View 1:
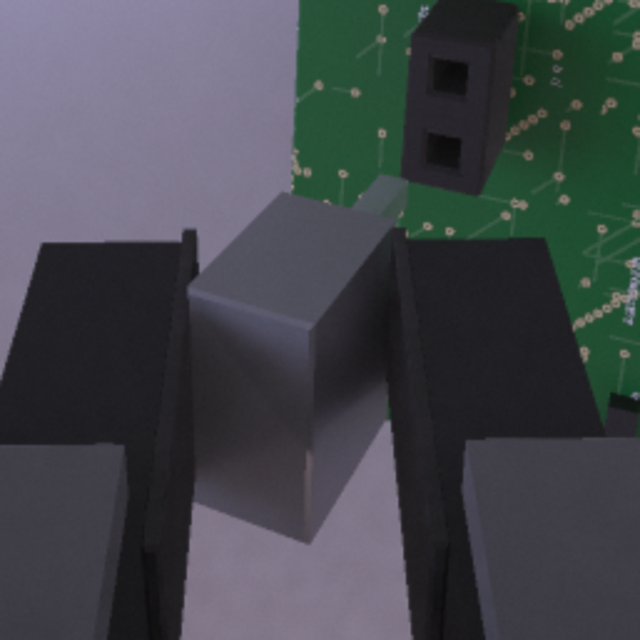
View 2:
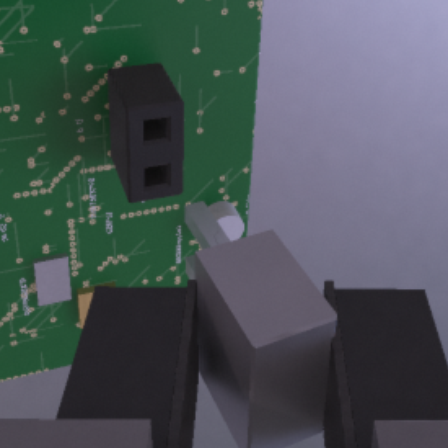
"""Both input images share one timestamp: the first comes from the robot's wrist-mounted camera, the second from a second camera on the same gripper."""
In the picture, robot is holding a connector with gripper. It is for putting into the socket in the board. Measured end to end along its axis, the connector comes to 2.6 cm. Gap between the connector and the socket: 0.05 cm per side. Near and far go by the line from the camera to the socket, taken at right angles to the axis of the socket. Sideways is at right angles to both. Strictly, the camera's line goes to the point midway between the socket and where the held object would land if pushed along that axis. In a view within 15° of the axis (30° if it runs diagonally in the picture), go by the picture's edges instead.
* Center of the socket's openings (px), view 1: [445, 116]
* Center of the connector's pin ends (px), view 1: [391, 233]
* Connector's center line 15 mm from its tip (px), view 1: [315, 331]
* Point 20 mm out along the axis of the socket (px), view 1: [387, 213]
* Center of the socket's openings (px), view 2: [156, 154]
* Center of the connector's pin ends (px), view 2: [194, 237]
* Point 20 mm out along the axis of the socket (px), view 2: [197, 241]
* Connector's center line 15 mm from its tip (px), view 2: [246, 320]
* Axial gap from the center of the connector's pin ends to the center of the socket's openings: 20.6 mm
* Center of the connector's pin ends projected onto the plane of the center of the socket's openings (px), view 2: [151, 147]
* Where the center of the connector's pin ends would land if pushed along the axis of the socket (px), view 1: [451, 129]
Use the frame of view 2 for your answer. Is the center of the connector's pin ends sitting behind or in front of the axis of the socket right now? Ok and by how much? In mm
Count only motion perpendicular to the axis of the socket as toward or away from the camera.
1.5 mm in front
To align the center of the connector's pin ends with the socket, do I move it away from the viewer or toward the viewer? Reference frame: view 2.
Away
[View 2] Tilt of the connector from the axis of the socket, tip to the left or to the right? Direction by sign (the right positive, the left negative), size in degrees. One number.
-5
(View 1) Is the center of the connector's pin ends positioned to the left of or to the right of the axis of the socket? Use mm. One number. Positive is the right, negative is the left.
1.1
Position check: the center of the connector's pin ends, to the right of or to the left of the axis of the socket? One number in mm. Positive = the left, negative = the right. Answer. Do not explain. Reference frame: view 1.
-1.1
